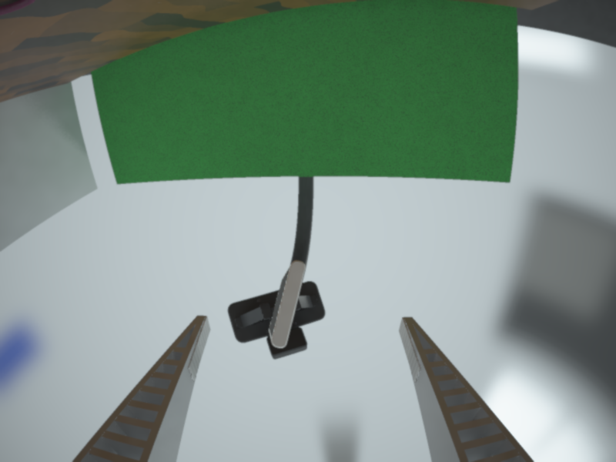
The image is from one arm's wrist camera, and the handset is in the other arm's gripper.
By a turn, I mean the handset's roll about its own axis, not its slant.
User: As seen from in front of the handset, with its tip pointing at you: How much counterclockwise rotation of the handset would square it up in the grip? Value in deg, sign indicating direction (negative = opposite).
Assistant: 31
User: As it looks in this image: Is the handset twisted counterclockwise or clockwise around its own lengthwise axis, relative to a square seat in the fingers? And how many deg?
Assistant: 31° clockwise
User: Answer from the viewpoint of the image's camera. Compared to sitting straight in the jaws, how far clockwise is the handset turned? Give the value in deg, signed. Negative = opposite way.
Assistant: 31
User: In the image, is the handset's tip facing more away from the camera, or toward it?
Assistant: Toward
